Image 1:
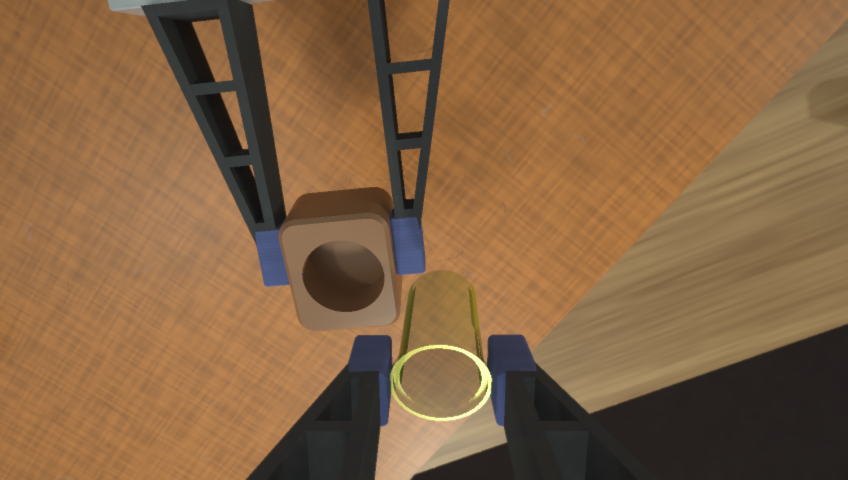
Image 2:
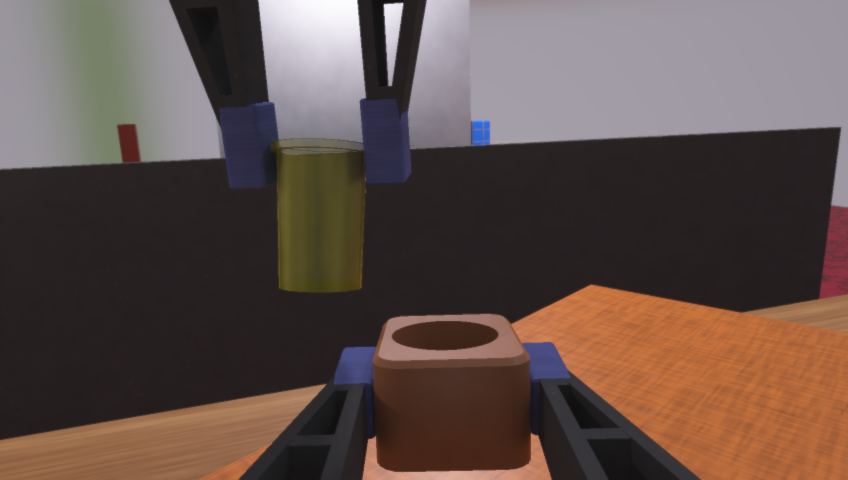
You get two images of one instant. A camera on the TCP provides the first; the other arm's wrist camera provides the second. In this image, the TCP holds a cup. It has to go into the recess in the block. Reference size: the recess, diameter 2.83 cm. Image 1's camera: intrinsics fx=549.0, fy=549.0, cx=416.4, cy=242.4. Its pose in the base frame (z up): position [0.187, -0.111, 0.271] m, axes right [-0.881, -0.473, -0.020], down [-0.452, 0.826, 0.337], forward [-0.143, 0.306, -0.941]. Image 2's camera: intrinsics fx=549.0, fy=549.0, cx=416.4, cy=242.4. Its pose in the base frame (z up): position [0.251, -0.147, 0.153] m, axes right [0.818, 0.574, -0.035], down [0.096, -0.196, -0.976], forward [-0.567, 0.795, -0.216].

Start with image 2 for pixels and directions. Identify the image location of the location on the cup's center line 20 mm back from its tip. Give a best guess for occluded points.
[321, 213]

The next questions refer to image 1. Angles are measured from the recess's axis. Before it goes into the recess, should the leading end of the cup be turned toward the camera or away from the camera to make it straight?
away

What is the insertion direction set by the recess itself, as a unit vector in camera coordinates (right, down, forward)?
[0.01, -0.44, 0.90]

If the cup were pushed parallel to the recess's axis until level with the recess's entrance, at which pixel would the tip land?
[440, 278]

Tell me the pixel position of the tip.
[442, 298]

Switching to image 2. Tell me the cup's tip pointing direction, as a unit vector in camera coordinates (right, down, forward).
[-0.02, 1.00, 0.04]

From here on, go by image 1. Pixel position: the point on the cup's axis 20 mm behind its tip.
[441, 339]

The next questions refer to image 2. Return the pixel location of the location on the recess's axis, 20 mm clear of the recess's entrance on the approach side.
[442, 259]

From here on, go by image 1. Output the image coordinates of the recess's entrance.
[343, 277]

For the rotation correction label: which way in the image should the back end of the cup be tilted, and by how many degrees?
Right, 2°

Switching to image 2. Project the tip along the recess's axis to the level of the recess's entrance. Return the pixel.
[323, 333]

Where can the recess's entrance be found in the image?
[444, 334]

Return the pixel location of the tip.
[320, 287]

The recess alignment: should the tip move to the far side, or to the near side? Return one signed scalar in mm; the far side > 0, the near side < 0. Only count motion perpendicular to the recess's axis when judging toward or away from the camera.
-6.9

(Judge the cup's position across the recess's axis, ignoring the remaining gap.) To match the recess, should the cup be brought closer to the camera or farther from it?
Closer
